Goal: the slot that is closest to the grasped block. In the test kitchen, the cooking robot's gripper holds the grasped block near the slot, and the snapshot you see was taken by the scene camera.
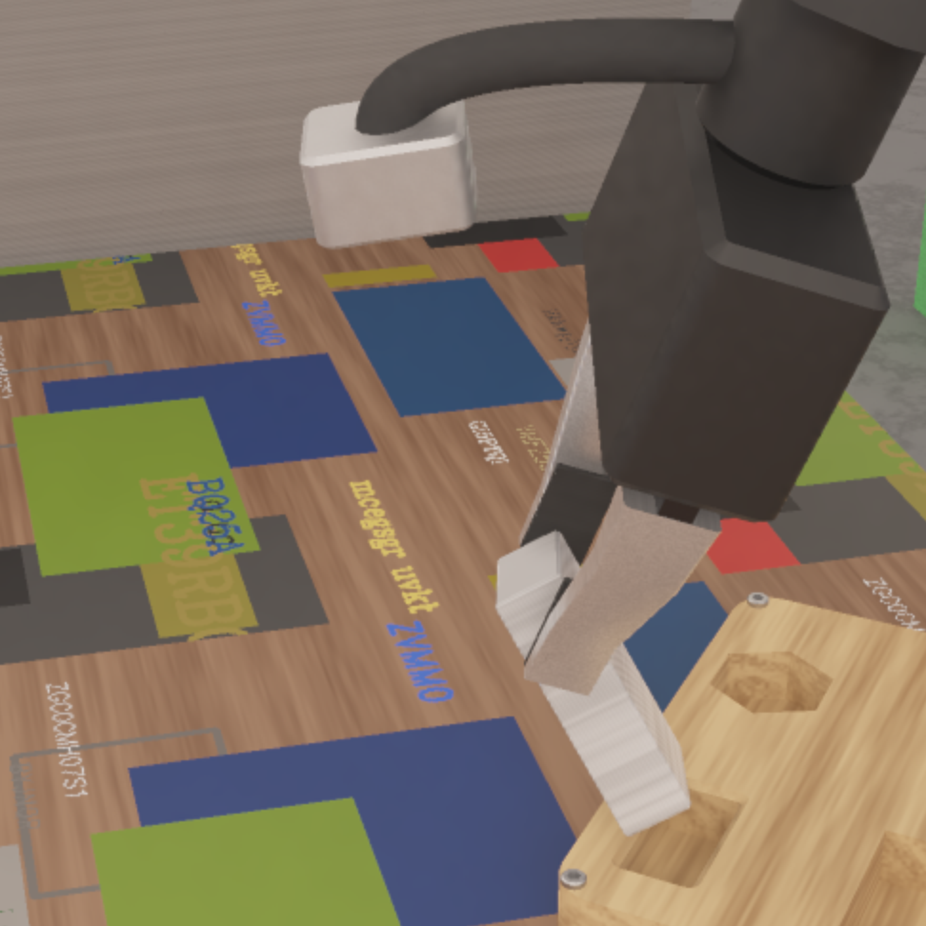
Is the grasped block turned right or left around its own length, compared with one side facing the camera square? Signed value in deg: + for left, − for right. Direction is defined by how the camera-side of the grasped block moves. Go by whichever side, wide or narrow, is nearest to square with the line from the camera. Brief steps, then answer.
Across its tip, its midline runs from (626, 806) to (684, 779)
Square to the camera, that would run from (627, 808) to (683, 777)
So it's rolled about 9° left
Answer: 9
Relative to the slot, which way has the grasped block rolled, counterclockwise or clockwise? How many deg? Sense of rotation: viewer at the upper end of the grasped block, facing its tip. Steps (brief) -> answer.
Across its tip, its midline runs from (626, 806) to (684, 779)
Matched to the slot, that would run from (629, 799) to (682, 785)
So it's rolled about 26° counterclockwise
Answer: counterclockwise, 26 deg
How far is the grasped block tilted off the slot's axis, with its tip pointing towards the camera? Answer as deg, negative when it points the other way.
10
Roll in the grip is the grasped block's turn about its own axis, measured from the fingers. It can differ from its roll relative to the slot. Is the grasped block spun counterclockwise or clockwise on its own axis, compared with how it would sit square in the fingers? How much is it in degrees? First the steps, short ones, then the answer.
Across its tip, its midline runs from (626, 806) to (684, 779)
Square in the fingers, that would run from (626, 804) to (684, 781)
So it's rolled about 9° counterclockwise
Answer: counterclockwise, 9 deg
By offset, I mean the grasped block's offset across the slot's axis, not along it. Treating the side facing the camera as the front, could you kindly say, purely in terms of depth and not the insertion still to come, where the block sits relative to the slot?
Behind it
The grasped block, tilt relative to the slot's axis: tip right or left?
right
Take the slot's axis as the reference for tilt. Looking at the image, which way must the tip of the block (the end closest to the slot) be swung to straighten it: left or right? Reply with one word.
left
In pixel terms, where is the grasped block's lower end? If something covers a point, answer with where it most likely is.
(655, 792)
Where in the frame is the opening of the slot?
(681, 829)
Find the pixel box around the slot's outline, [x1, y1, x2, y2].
[618, 777, 742, 884]
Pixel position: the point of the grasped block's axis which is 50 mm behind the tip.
(564, 631)
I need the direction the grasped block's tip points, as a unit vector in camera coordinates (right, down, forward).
[0.49, 0.85, 0.17]
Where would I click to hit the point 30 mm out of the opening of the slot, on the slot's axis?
(688, 733)
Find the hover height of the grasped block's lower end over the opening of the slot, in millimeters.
9.0 mm
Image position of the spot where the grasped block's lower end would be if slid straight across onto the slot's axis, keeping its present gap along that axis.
(683, 801)
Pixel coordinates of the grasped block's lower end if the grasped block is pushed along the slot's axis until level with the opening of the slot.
(653, 820)
